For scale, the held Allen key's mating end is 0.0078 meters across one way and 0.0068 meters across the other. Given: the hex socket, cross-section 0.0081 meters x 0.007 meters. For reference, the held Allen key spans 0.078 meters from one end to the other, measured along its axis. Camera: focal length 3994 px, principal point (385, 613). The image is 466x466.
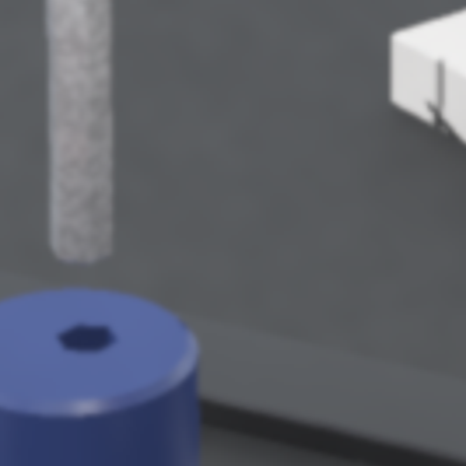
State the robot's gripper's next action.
Roll the held Allen key 4 degrees anticlockwise, as seen from its back end. Then push it straight in.
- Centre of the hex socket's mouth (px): (87, 338)
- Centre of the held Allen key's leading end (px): (81, 252)
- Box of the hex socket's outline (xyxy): [56, 324, 117, 352]
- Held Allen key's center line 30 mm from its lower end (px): (79, 31)
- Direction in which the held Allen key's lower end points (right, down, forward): [-0.03, 0.83, 0.55]
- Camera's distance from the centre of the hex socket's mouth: 50.5 cm
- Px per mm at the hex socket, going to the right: 8.0

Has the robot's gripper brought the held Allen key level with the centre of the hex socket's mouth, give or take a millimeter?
No
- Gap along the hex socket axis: 12.2 mm
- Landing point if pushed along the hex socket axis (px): (85, 339)
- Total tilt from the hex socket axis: 2 degrees
